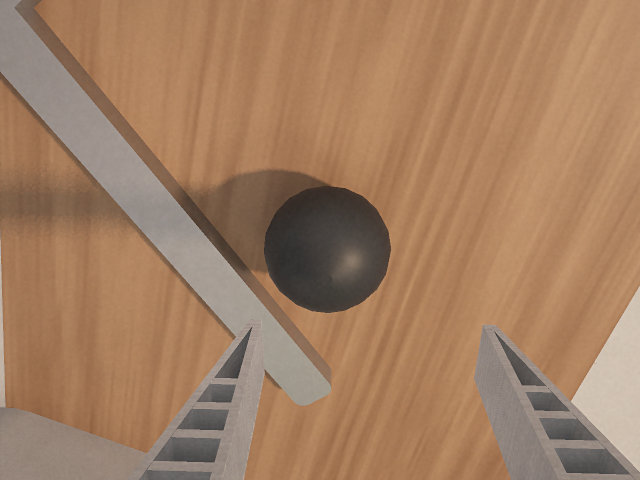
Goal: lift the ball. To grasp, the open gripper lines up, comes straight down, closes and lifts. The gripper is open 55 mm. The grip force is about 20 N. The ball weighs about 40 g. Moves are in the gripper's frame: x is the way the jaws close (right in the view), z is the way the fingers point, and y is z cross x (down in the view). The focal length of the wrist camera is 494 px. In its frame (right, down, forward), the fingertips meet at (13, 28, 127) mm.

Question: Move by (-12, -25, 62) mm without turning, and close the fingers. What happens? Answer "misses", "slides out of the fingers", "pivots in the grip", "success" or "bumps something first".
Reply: misses

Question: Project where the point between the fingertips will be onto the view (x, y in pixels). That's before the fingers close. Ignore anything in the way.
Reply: (328, 180)
